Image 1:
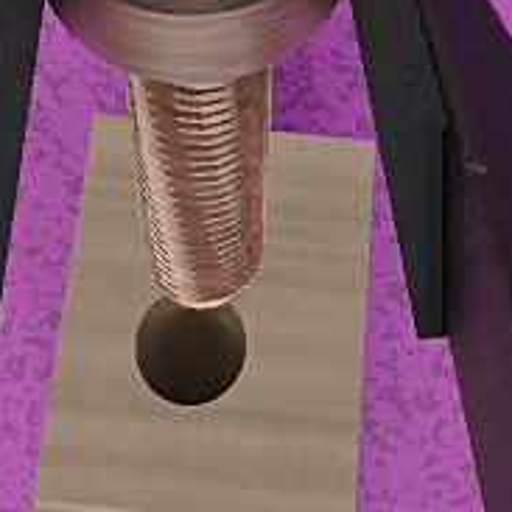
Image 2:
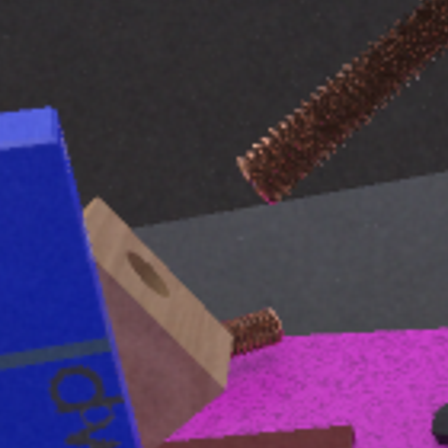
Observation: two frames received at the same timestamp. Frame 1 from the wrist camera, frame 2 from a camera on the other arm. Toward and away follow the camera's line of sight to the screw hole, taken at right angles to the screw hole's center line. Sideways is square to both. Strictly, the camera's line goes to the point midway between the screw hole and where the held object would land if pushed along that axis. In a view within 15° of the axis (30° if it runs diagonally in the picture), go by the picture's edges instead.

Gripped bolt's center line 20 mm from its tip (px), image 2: [340, 108]
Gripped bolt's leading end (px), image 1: [203, 248]
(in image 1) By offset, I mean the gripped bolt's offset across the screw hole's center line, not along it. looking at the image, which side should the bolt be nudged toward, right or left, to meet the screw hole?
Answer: left
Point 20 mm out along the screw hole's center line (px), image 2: [228, 203]
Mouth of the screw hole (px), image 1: [190, 345]
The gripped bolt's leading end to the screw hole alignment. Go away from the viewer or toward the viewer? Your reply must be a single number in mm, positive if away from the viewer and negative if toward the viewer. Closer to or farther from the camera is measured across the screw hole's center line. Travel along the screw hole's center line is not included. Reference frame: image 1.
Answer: -0.2
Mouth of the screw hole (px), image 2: [148, 274]
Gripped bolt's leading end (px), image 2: [255, 183]
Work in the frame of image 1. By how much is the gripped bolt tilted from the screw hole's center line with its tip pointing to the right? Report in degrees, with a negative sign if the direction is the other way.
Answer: 0.0
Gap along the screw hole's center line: 26.4 mm
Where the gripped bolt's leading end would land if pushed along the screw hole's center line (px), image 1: [205, 342]
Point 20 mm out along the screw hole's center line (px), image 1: [187, 276]
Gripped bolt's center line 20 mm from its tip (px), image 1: [201, 158]
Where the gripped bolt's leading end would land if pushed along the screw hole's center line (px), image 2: [149, 278]
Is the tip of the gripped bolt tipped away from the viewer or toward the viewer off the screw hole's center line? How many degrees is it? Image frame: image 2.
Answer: 0.0 degrees
